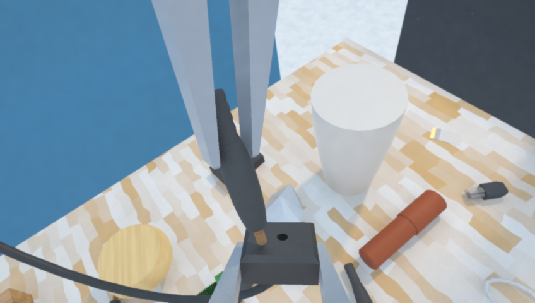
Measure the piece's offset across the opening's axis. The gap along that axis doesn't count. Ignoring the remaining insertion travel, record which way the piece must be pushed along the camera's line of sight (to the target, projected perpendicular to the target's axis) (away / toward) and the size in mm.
Away, 6.7 mm
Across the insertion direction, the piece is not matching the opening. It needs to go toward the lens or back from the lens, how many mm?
Back from the lens, 6.7 mm.
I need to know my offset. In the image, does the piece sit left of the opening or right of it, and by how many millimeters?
Left of it, 9.9 mm
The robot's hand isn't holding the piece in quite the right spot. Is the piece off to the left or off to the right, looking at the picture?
It's off to the left.
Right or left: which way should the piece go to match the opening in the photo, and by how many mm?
Right, 9.9 mm
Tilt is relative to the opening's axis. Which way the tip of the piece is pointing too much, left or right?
It points too much to the right.
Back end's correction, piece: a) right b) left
a
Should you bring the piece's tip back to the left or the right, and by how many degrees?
The left, 13°
